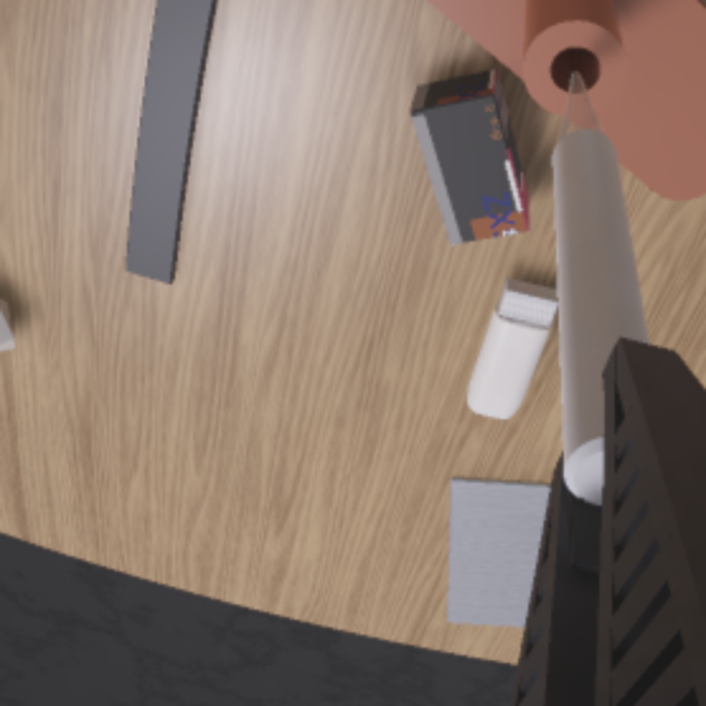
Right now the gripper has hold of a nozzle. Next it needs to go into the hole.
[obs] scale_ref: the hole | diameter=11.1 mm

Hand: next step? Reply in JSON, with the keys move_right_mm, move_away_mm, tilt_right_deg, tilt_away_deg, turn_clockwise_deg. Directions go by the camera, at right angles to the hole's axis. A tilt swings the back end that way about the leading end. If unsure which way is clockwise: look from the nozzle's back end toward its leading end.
{"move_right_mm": 0.1, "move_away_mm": 0.1, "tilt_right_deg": 0, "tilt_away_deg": 0, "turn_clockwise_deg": 0}
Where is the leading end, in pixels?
(575, 75)
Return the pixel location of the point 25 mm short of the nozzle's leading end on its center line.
(581, 124)
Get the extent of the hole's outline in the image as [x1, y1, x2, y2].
[550, 46, 600, 93]
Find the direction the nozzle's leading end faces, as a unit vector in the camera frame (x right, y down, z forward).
[0.01, -0.55, 0.83]
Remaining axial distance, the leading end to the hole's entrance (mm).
3.2 mm
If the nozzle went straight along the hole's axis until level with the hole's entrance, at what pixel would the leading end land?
(575, 69)
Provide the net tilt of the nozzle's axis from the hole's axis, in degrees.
0 degrees
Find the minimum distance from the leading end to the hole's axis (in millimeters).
0.1 mm
